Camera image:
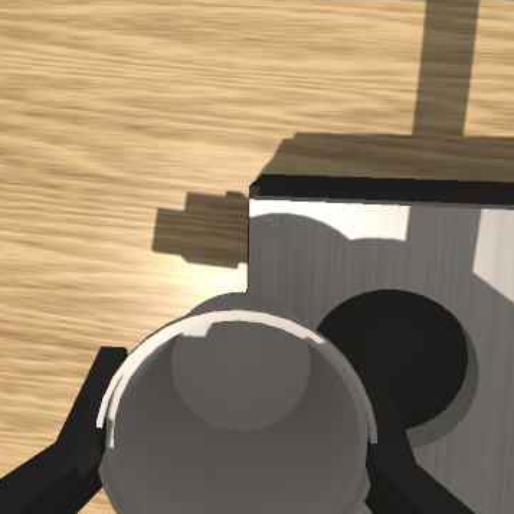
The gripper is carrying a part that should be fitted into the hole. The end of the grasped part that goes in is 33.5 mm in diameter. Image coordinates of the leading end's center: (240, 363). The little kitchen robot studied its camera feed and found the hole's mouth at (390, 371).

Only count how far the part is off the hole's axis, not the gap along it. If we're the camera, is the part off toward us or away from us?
toward us
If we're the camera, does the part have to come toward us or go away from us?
away from us
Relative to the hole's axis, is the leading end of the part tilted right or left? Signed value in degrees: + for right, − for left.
-6
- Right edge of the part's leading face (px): (314, 360)
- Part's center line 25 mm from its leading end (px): (237, 429)
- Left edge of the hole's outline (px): (305, 369)
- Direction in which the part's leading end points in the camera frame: [0.01, -0.09, 1.00]
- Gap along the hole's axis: 4 mm
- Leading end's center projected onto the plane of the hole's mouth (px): (243, 354)
